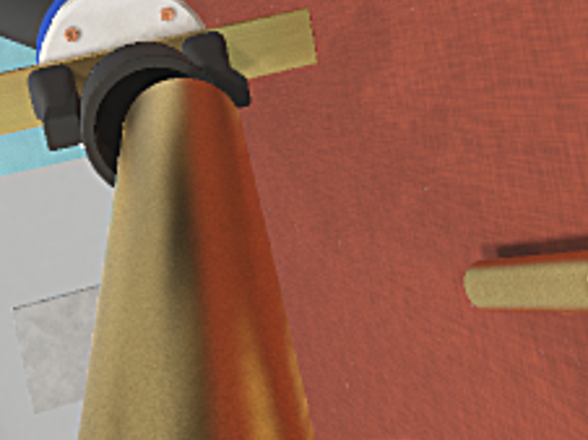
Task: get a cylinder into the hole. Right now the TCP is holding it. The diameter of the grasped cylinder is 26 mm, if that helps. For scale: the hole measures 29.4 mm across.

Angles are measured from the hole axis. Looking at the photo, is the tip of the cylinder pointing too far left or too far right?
It's pointing too far right.
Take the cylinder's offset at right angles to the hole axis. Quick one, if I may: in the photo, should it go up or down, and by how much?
Down, 2.3 mm
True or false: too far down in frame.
False
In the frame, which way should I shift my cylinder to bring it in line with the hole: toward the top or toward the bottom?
bottom
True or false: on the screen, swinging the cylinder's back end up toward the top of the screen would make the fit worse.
False
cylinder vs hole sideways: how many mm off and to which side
4.5 mm, right
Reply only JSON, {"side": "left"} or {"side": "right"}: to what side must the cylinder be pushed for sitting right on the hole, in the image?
{"side": "left"}
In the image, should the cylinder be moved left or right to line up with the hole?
Left
